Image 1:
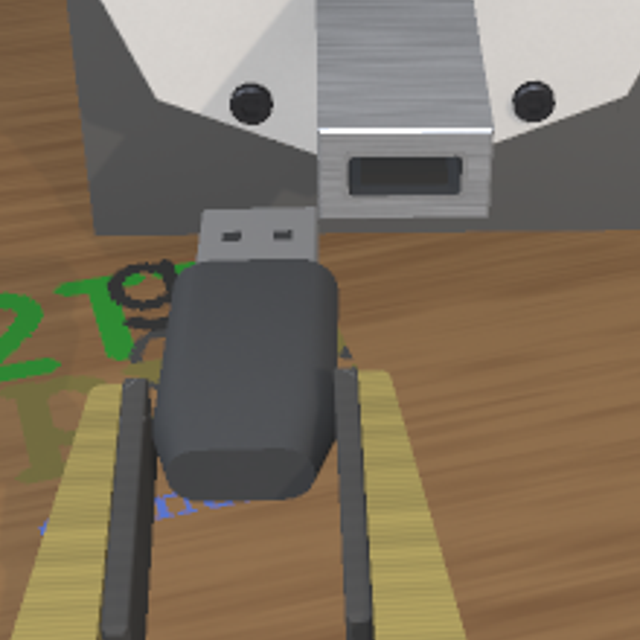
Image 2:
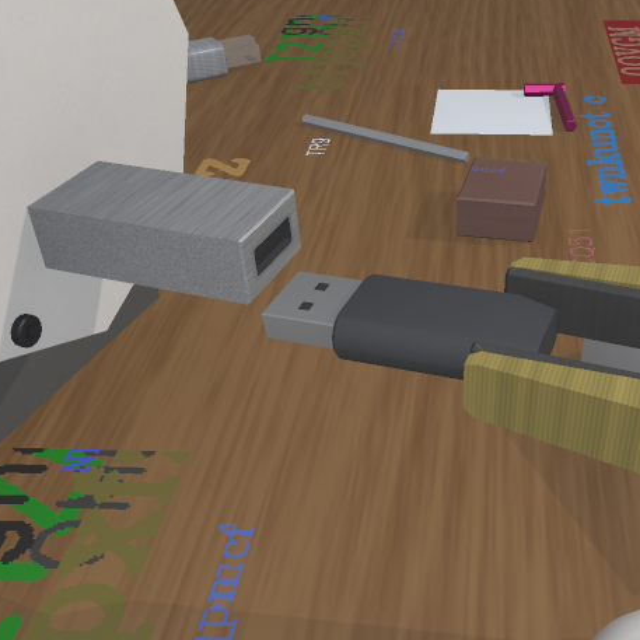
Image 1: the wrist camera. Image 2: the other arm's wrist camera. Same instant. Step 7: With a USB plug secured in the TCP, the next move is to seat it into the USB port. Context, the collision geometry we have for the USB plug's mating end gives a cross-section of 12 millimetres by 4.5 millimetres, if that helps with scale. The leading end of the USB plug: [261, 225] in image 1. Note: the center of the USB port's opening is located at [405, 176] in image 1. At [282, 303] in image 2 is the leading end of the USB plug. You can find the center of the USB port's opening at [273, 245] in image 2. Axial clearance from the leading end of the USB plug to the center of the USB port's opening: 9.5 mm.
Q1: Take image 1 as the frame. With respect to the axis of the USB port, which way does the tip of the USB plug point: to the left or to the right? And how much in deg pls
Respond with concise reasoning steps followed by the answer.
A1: Tip at [261, 225]
30 mm back along its center line: [247, 398]
If it were straight, that would be at [254, 408]
The difference has a component of 6.9 px to the left
At about 10.89 px/mm, that's 6.9 / 10.89 = 0.6 mm
Its tail end leans asin(0.6 / 30) = 1° that way, so its tip points to the right
Answer: Right, 1°

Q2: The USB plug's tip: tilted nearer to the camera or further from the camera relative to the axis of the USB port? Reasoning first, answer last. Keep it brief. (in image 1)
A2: Tip at [261, 225]
30 mm back along its center line: [247, 398]
If it were straight, that would be at [254, 408]
The difference has a component of 10.3 px nearer to the camera
At about 8.35 px/mm, that's 10.3 / 8.35 = 1.2 mm
Its tail end leans asin(1.2 / 30) = 2° that way, so its tip points further from the camera
Answer: Further

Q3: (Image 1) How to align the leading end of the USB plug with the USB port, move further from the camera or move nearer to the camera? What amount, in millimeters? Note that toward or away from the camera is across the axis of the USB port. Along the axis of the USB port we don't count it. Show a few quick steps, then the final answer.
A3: Image 1: tip at [261, 225], USB port at [405, 176]
Image 2: tip at [282, 303], USB port at [273, 245]
Let g be the gap along the axis, d the offset away from image 1's camera, and s the offset to the right in image 1
s ≈ -15.7 mm
In image 1 it looks 3.9 mm out along the axis: 0.54 g + 0.84 d + 0.07 s = 3.9
In image 2 it looks 2.5 mm out along the axis: 0.89 g + 0.25 d + 0.38 s = 2.5
Solving: g = 9.6 mm, d = -0.2 mm
Answer: Further, 0.2 mm

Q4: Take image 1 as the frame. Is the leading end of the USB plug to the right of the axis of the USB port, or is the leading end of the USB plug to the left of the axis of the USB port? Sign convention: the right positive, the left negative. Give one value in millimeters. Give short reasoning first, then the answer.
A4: Tip at [261, 225], USB port at [405, 176]
Gap along the axis ≈ 9.5 mm
Pushed straight in, it lands at [263, 177]
Its miss has a component of 142.1 px to the left
Scale that way ≈ 9.08 px/mm
Offset = 142.1 / 9.08 = 15.6 mm
Answer: -15.6
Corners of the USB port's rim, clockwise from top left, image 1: [348, 157], [462, 156], [460, 194], [348, 196]
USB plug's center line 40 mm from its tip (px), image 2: [540, 343]
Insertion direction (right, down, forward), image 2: [-0.95, -0.17, 0.24]
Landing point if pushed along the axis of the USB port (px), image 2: [226, 293]

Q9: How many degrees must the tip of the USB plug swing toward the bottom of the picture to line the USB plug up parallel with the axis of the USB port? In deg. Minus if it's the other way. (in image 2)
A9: -1
